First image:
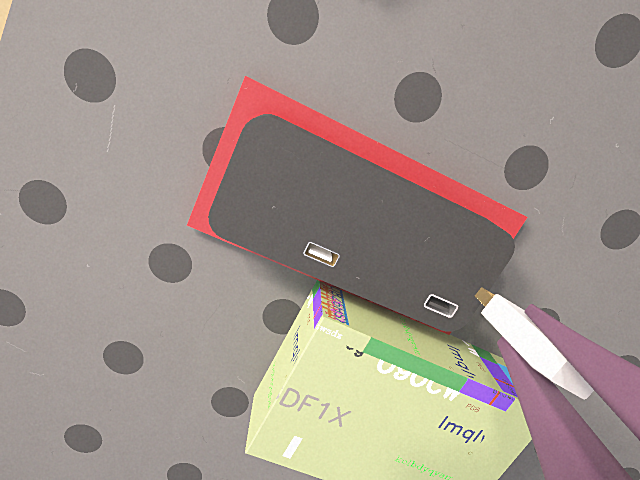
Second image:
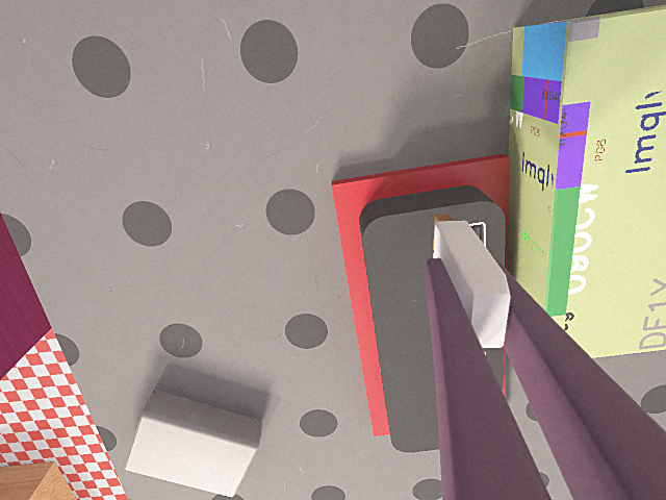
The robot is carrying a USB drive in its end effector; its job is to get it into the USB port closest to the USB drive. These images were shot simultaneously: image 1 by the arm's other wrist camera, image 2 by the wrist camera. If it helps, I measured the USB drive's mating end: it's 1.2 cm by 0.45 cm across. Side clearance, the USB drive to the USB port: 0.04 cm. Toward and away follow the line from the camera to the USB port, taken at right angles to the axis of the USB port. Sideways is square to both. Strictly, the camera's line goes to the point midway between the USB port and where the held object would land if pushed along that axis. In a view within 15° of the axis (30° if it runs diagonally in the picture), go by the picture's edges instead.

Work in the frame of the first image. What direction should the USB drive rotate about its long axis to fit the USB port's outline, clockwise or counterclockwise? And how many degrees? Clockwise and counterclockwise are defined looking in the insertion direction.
counterclockwise, 6°
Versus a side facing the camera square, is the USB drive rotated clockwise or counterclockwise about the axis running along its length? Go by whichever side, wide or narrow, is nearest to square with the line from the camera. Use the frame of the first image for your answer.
counterclockwise
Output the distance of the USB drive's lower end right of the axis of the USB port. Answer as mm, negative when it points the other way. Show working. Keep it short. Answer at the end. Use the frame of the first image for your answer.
Tip at [489, 298], USB port at [441, 306]
Gap along the axis ≈ 9.3 mm
Pushed straight in, it lands at [479, 287]
Its miss has a component of 41.7 px right
Scale that way ≈ 2.48 px/mm
Offset = 41.7 / 2.48 = 16.8 mm
So: +16.8
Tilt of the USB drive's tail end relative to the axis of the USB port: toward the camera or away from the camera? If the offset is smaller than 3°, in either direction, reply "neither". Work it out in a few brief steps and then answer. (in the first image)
Tip at [489, 298]
50 mm back along its center line: [576, 380]
If it were straight, that would be at [569, 385]
The difference has a component of 0.3 px toward the camera
At about 2.84 px/mm, that's 0.3 / 2.84 = 0.1 mm
Its tail end leans asin(0.1 / 50) = 0° that way
So: neither
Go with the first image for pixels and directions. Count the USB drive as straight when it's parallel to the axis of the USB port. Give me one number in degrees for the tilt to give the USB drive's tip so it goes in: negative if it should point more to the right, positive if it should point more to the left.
-3°
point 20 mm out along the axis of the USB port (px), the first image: [458, 332]
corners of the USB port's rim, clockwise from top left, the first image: [431, 295], [457, 306], [450, 316], [424, 305]
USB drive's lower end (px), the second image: [441, 231]
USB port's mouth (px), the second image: [476, 241]
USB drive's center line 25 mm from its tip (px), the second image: [460, 267]
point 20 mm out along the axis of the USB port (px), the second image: [497, 268]
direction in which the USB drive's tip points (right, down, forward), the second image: [0.03, -0.42, 0.91]
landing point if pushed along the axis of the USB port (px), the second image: [434, 221]
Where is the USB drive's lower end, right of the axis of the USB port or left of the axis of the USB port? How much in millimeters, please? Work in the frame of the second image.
left, 15.3 mm
